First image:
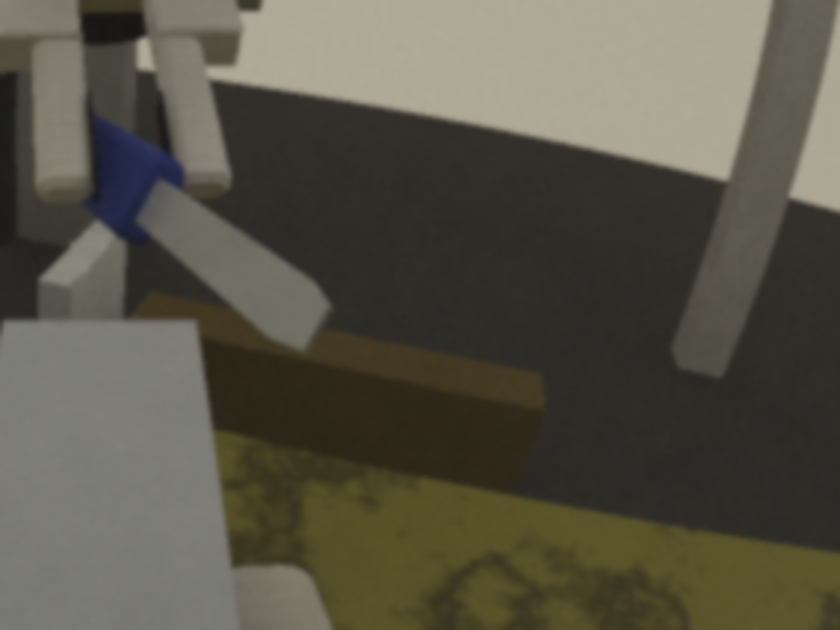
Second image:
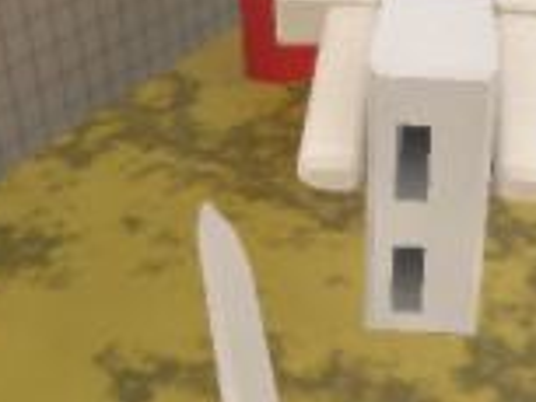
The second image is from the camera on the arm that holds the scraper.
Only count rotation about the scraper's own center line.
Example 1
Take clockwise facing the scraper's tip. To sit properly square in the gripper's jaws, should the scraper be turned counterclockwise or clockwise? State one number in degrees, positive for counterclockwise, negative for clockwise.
31
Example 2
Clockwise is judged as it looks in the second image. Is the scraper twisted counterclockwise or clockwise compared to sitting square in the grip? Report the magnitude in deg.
counterclockwise, 31 degrees
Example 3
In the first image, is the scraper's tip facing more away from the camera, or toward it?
toward
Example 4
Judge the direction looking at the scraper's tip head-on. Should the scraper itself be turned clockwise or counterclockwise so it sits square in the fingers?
counterclockwise
